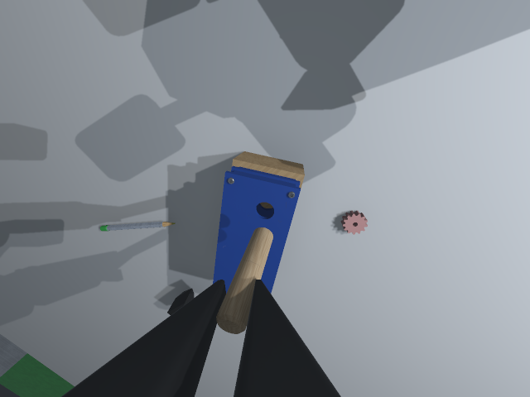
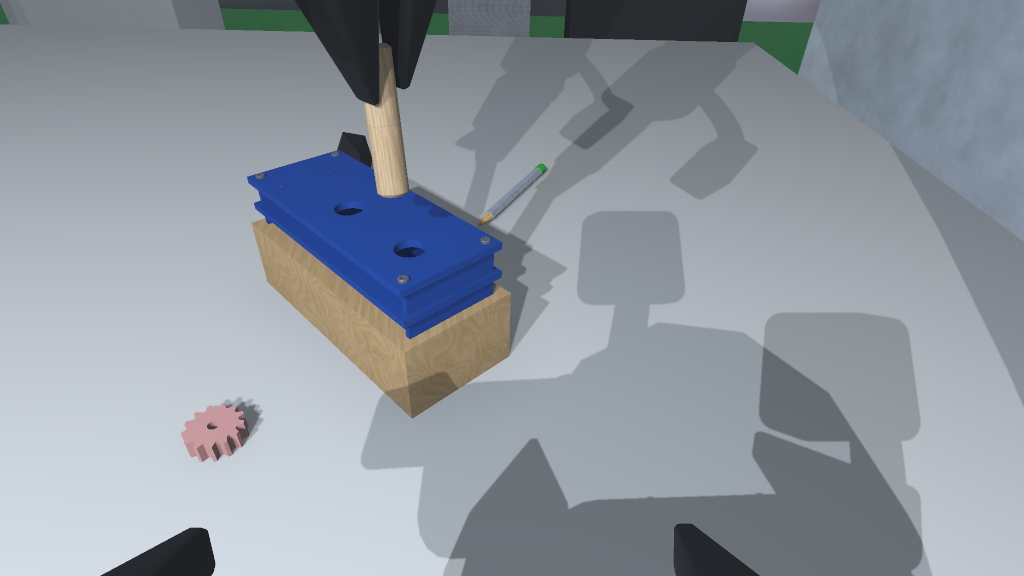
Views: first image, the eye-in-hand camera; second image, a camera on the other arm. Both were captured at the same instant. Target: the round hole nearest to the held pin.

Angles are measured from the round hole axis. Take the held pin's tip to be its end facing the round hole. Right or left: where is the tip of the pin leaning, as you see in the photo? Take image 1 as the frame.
right

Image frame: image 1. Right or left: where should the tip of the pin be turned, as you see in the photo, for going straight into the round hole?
left

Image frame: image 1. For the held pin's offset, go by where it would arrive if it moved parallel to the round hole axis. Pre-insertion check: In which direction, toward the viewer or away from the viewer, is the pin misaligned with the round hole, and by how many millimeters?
Away from the viewer, 2.2 mm

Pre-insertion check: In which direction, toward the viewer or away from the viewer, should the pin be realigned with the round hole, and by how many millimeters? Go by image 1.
Toward the viewer, 2.2 mm

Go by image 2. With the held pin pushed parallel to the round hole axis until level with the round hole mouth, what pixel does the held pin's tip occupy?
[399, 249]

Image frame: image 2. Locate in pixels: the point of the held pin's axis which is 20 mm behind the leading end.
[387, 146]

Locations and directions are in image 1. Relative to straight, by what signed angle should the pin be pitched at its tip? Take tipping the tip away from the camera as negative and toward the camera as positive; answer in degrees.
-10°

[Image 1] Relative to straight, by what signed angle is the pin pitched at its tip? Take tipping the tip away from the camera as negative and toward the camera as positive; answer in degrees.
+10°

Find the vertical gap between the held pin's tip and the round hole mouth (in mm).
27.9

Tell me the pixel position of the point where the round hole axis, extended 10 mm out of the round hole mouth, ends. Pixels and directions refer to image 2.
[408, 229]

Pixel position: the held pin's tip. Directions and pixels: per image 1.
[263, 233]

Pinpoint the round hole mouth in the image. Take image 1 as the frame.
[264, 210]

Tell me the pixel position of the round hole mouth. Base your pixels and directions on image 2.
[410, 248]

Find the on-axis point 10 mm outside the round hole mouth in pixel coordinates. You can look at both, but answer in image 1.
[262, 216]

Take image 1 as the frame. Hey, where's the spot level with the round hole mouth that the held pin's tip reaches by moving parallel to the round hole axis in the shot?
[269, 214]

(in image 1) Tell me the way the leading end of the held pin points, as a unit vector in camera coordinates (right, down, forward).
[0.24, -0.51, 0.83]

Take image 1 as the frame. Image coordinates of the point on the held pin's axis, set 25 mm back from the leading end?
[252, 263]

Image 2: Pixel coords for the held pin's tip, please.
[393, 194]

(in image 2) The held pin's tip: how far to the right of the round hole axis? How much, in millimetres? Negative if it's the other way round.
-4.7

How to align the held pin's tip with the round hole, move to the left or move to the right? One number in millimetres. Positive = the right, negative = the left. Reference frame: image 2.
4.7
